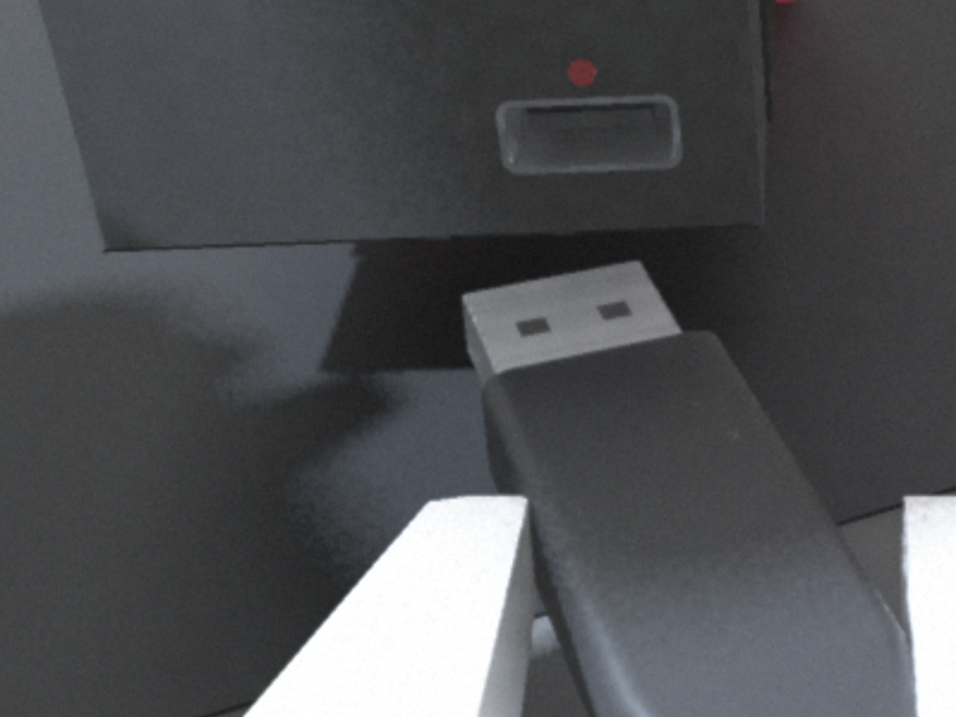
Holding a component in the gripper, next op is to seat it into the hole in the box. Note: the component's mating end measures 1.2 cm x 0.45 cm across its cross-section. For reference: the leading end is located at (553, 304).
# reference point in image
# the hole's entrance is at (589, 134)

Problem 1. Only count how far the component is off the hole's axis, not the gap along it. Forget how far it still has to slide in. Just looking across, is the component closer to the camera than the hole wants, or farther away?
closer
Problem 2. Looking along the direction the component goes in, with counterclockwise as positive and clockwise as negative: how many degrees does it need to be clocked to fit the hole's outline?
3°
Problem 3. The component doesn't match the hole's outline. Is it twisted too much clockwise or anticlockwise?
clockwise
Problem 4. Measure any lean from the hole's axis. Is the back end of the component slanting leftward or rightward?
It slants rightward.
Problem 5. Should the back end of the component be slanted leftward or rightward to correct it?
It should be slanted leftward.
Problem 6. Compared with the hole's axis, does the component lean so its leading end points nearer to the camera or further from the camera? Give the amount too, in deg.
7 degrees further
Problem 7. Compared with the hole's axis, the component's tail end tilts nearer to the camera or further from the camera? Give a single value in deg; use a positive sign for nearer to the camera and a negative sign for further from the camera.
+7
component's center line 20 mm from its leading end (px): (640, 475)
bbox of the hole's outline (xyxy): [502, 101, 675, 168]
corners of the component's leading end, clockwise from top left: (460, 293), (639, 258), (642, 315), (467, 351)
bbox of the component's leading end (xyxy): [460, 258, 642, 351]
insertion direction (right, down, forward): [0.00, -0.52, 0.85]
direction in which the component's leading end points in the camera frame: [-0.36, -0.46, 0.81]
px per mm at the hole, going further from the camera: 11.3
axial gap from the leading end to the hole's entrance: 24 mm
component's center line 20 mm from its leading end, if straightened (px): (515, 499)
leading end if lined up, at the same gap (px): (555, 313)
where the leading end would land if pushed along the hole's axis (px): (588, 126)
